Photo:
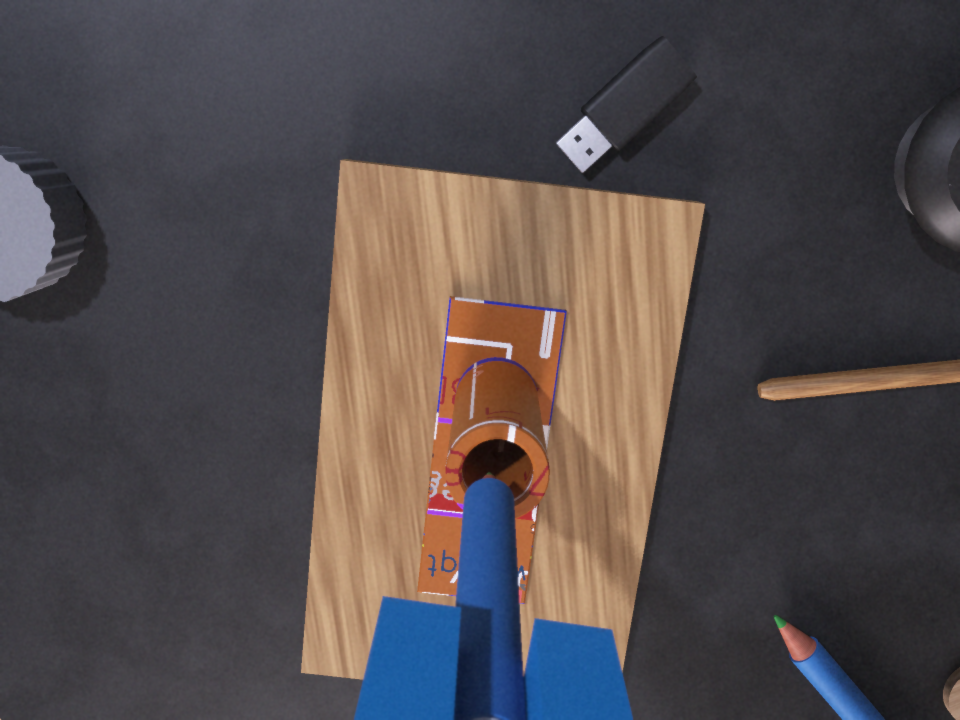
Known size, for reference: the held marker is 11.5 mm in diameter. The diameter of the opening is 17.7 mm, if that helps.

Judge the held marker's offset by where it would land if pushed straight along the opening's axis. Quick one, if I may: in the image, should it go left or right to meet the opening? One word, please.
right
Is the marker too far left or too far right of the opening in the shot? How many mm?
Left, 2.0 mm
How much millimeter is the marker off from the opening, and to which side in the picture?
2.0 mm to the left
